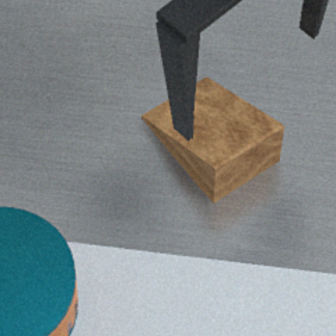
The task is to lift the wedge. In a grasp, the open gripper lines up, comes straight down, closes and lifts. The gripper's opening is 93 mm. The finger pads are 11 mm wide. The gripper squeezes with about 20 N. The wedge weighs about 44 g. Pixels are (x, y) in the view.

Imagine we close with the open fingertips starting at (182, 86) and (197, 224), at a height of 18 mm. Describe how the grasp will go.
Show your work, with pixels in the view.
Way in: clear.
The fingers overlap it by 14 mm from their tips.
They meet a corner or a slope.
That's too steep for friction to hold.
Answer: It slips out of the fingers as they lift.
